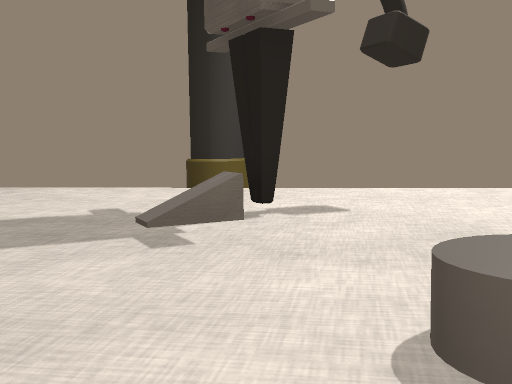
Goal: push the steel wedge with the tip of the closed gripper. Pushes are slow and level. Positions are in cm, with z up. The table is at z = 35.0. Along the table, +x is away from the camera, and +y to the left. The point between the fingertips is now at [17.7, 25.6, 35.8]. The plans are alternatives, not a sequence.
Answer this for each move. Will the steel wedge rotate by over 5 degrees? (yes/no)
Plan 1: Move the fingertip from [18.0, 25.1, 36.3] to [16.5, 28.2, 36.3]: no
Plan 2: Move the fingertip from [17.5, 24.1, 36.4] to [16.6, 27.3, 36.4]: no
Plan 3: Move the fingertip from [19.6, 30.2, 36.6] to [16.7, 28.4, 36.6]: yes
